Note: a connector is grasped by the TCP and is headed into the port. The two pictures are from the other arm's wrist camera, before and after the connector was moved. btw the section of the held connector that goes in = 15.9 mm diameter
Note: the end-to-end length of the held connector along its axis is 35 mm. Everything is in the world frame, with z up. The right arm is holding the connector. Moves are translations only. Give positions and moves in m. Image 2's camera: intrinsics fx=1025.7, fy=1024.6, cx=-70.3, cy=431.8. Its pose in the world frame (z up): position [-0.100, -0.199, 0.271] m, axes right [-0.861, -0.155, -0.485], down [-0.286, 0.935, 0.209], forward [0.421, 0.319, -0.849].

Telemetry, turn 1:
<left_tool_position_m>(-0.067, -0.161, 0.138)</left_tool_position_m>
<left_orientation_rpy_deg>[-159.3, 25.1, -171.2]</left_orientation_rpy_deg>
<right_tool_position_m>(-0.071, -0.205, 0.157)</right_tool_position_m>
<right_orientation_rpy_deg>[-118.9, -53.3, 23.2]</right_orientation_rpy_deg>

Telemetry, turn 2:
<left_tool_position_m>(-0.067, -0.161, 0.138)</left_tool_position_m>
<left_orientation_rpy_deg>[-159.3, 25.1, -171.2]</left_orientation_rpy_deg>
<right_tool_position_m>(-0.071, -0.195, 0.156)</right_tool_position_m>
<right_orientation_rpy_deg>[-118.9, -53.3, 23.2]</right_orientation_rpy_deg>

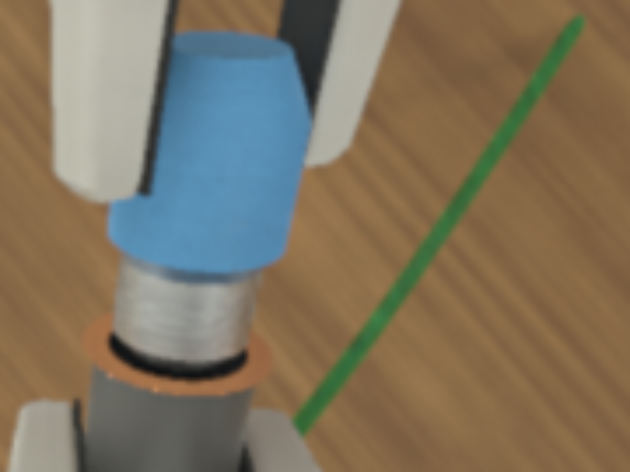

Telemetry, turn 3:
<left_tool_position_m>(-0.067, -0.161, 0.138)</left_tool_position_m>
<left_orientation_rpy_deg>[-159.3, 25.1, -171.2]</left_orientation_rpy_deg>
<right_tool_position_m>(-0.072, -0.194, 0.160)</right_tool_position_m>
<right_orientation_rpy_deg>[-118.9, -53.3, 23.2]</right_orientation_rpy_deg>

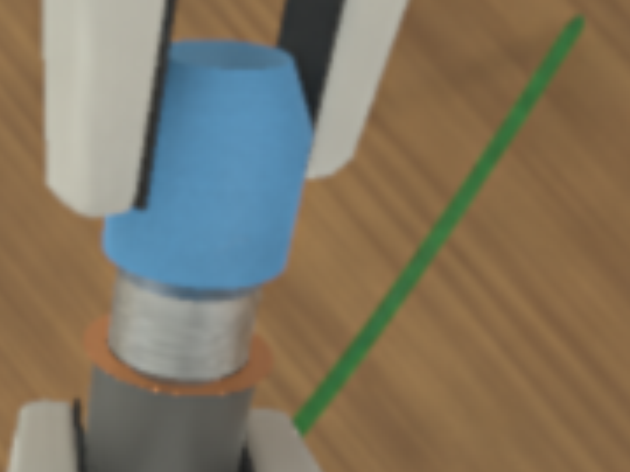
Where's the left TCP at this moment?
(-0.067, -0.161, 0.138)

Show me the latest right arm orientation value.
[-118.9, -53.3, 23.2]

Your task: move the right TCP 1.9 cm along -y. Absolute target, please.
(-0.072, -0.213, 0.160)
